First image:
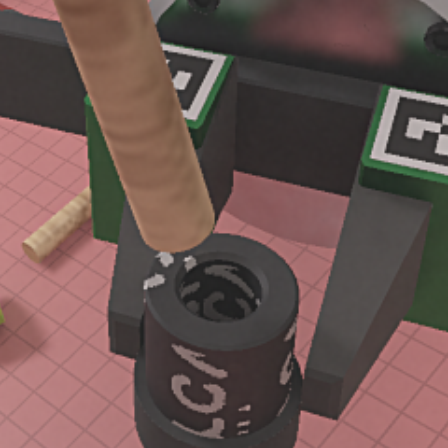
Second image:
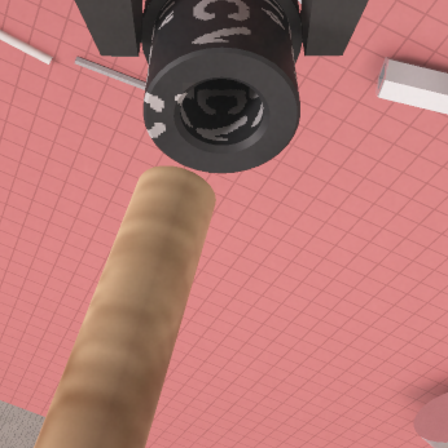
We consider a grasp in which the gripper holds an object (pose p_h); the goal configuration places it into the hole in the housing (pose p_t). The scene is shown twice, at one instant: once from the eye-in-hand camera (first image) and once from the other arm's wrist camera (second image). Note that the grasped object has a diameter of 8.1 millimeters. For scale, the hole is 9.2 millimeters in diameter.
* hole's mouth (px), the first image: [221, 286]
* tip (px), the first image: [177, 223]
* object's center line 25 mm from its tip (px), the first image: [115, 44]
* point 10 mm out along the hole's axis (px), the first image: [224, 222]
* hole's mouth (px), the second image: [221, 116]
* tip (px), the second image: [176, 193]
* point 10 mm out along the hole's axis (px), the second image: [221, 177]
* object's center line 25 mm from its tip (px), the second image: [96, 429]
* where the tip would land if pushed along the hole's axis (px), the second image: [180, 131]
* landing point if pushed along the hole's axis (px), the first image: [176, 287]
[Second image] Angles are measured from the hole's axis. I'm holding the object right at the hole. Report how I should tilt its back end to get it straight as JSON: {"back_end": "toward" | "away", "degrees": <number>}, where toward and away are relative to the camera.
{"back_end": "toward", "degrees": 7.0}
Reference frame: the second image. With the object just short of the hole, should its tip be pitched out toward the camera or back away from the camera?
Back away from the camera
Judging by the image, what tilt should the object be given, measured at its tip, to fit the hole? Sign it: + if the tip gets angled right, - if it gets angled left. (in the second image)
-12.0°
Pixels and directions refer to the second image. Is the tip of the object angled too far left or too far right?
Too far right
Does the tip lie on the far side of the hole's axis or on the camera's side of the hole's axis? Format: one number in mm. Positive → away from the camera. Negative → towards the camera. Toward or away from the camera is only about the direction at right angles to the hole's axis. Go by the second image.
2.2
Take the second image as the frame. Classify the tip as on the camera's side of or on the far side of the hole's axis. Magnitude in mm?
far side, 2.2 mm
